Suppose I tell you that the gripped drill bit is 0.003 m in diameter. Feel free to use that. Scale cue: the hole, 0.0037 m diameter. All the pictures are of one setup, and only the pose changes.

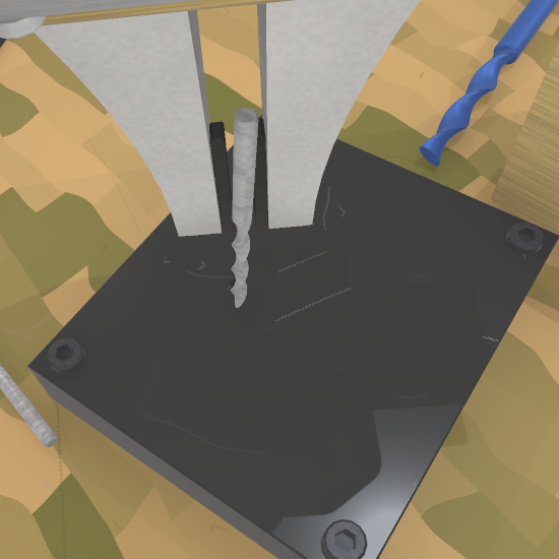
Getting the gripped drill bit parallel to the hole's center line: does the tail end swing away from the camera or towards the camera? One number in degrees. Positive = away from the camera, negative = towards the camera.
4.3
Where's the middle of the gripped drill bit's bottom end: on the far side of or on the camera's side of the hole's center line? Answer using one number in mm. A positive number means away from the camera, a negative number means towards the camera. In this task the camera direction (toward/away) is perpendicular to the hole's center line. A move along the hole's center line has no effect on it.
-5.6
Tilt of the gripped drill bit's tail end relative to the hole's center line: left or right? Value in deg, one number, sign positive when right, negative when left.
3.5
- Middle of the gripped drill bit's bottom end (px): [238, 301]

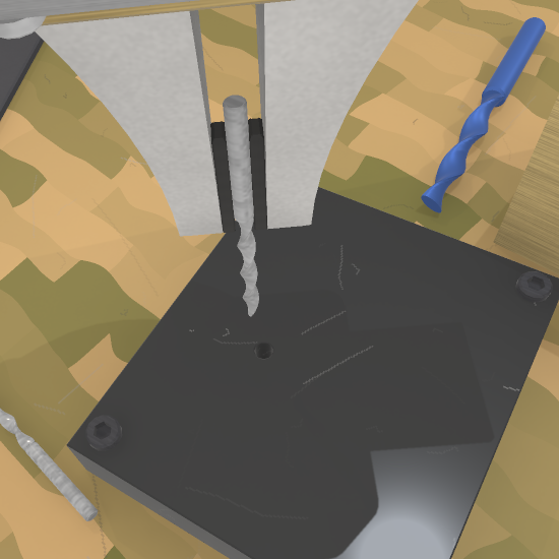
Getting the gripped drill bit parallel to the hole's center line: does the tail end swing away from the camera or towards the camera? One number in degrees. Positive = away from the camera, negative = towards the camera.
0.0
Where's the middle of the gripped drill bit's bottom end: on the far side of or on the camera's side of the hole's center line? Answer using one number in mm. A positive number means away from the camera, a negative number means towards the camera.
1.4
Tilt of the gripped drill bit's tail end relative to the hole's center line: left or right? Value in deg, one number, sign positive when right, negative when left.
0.0
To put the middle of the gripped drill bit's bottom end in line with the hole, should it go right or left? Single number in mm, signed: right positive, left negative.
1.8
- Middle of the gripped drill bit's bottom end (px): [251, 309]

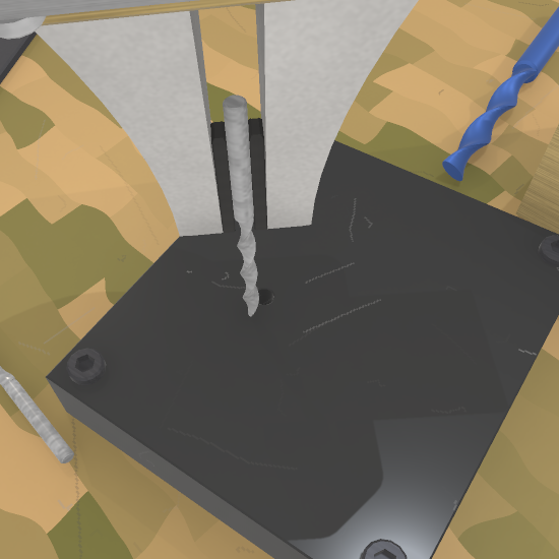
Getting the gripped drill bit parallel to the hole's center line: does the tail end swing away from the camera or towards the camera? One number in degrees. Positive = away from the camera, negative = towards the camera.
1.7
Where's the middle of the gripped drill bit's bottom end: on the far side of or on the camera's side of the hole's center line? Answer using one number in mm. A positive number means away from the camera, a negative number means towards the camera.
-3.7
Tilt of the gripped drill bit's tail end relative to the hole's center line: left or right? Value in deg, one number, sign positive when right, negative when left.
-1.6
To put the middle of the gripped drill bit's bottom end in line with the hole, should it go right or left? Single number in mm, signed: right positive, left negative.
2.4
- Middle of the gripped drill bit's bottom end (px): [251, 309]

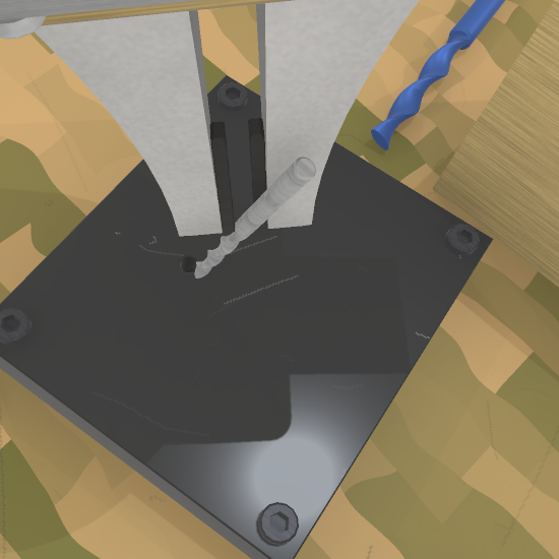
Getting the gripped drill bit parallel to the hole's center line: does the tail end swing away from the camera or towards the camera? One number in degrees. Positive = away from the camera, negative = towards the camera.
10.9
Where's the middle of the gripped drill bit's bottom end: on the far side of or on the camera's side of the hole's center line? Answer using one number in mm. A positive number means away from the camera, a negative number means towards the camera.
-3.6
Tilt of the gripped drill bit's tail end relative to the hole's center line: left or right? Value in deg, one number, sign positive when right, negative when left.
13.9
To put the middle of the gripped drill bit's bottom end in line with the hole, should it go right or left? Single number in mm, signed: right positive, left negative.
-1.9
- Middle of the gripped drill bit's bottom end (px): [198, 271]

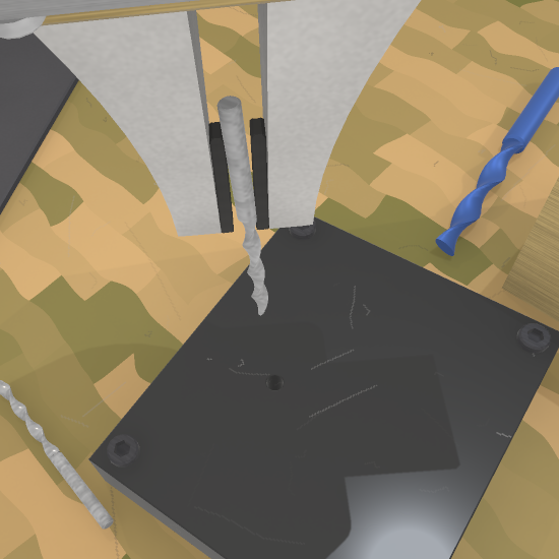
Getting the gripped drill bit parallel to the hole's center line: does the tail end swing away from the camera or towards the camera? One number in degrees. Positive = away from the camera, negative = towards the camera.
0.2
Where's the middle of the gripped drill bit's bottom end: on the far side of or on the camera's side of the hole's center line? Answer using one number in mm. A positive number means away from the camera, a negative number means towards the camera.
2.7
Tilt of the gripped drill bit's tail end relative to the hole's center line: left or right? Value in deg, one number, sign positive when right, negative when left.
-3.1
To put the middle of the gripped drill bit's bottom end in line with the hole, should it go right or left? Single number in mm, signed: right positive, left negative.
2.0
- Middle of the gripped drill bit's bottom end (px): [261, 308]

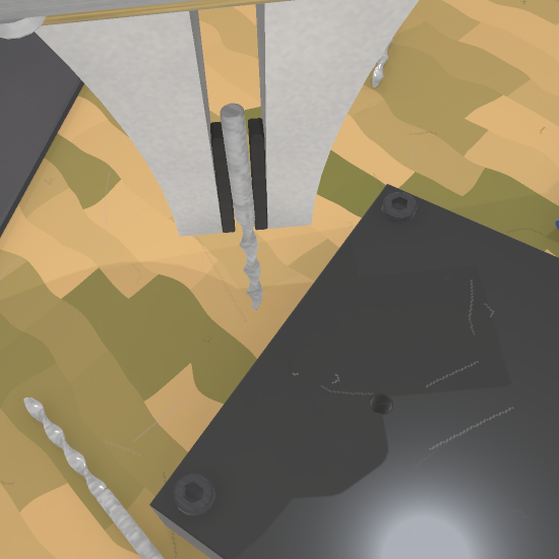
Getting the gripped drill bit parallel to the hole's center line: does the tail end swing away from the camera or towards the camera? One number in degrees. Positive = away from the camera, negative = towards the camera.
2.0
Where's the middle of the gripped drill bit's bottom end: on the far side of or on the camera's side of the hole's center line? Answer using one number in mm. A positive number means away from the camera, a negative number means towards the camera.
17.2
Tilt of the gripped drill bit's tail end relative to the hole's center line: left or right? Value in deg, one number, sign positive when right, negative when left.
-0.5
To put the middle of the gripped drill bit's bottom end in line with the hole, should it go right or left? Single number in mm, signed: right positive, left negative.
23.8
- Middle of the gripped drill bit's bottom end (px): [255, 303]

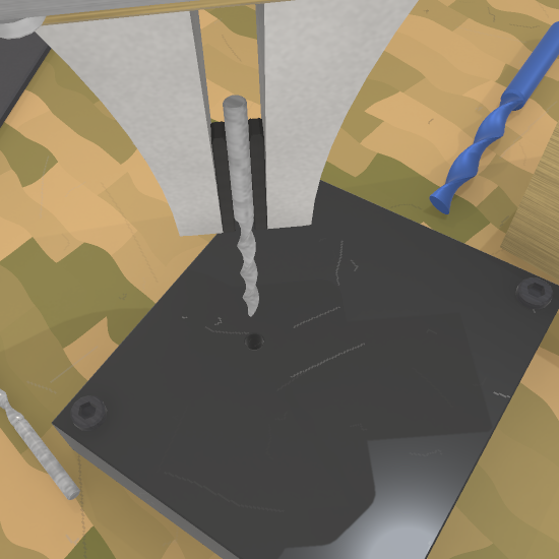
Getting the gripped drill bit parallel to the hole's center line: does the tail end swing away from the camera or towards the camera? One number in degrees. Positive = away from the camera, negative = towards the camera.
0.0
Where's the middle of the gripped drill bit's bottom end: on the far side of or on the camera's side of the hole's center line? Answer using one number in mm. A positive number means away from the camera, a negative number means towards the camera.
0.0
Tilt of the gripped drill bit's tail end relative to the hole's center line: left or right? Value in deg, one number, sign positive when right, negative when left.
0.0
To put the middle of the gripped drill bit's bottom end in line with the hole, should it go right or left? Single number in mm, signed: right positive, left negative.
0.0
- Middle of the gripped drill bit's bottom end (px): [251, 309]

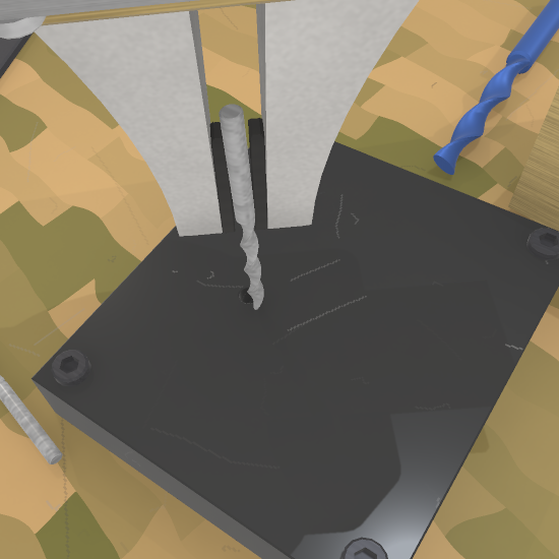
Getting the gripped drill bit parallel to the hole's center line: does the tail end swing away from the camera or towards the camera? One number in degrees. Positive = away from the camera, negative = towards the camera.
5.0
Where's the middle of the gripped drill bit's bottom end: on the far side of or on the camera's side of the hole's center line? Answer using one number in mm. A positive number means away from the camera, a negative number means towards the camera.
-2.3
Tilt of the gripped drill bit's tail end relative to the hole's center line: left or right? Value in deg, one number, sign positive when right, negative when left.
-2.0
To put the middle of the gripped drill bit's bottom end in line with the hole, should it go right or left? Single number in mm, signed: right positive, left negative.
-1.5
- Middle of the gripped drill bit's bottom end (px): [257, 303]
